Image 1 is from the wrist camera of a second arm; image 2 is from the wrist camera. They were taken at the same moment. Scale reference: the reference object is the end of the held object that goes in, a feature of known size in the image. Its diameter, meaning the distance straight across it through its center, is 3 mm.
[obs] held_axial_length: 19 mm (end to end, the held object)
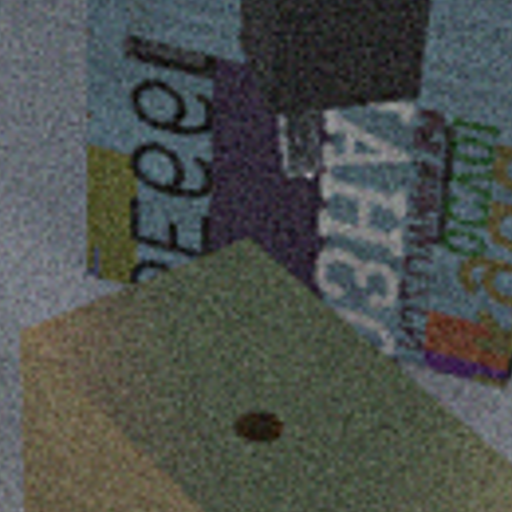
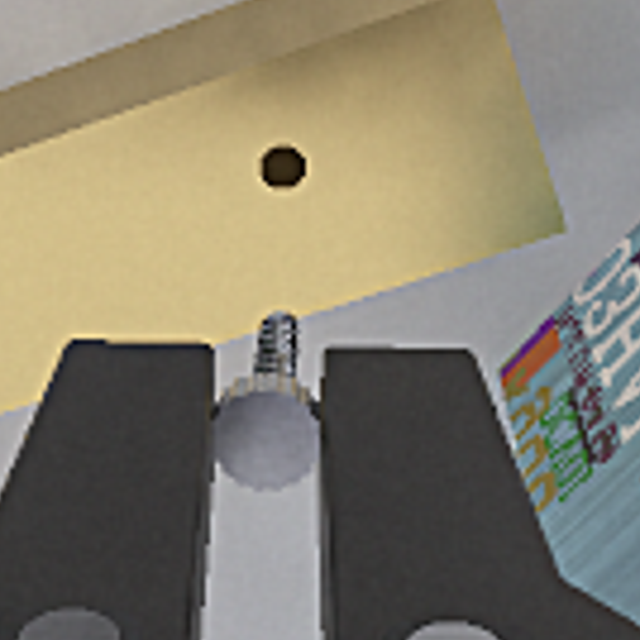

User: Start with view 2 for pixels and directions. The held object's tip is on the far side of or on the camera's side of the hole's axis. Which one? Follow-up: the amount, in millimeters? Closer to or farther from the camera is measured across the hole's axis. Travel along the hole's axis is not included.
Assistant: far side, 2 mm

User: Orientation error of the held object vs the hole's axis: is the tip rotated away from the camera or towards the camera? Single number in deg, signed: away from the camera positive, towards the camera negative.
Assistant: +6

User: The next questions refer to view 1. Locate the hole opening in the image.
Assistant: (259, 427)

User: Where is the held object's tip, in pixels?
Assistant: (301, 166)

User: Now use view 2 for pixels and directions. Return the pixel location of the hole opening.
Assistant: (282, 167)

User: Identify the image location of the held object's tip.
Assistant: (280, 328)

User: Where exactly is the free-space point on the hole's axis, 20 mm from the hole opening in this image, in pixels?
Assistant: (281, 266)

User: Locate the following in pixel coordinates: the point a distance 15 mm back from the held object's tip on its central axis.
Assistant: (269, 414)

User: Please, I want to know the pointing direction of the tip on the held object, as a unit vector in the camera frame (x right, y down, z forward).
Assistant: [0.11, -0.36, 0.93]

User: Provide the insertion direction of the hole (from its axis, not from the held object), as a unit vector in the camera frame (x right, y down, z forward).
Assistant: [0.07, -0.46, 0.89]

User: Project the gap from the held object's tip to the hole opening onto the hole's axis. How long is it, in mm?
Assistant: 26 mm

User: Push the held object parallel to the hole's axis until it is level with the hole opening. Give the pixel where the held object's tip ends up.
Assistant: (281, 193)

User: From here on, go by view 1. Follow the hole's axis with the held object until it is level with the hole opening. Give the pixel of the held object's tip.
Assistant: (288, 423)

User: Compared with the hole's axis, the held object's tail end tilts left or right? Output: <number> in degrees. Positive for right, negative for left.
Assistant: -5
